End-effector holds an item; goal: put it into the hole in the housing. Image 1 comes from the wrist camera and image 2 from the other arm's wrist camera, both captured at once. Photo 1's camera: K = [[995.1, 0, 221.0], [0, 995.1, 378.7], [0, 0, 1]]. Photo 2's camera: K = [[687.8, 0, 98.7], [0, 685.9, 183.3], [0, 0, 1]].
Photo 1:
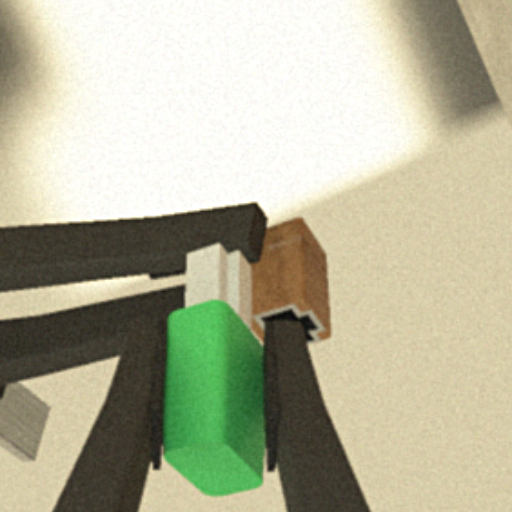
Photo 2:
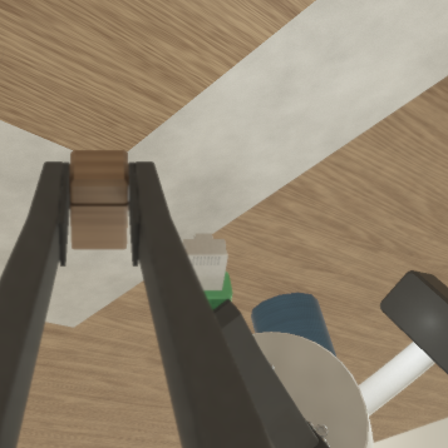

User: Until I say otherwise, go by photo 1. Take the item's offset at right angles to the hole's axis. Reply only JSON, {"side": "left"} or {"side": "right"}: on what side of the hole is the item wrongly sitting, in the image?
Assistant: {"side": "left"}
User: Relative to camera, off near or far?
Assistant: Near
